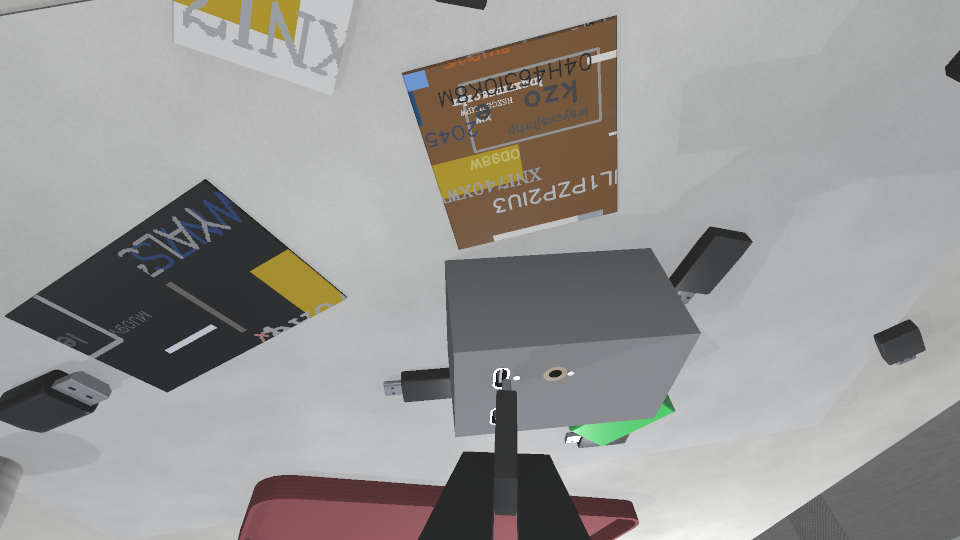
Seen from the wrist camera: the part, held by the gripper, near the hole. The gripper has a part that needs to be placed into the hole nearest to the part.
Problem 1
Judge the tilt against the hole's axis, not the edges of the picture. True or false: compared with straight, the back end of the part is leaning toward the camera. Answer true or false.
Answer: true
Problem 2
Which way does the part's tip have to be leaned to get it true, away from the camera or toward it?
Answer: Toward
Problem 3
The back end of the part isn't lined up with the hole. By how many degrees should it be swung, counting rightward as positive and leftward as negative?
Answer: +8.4°
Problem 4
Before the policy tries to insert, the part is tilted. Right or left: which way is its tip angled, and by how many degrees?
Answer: Right, 8.4 degrees
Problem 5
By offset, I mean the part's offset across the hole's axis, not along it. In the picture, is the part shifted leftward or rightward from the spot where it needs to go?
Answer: It's shifted rightward.
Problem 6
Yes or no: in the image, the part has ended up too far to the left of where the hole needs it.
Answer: No
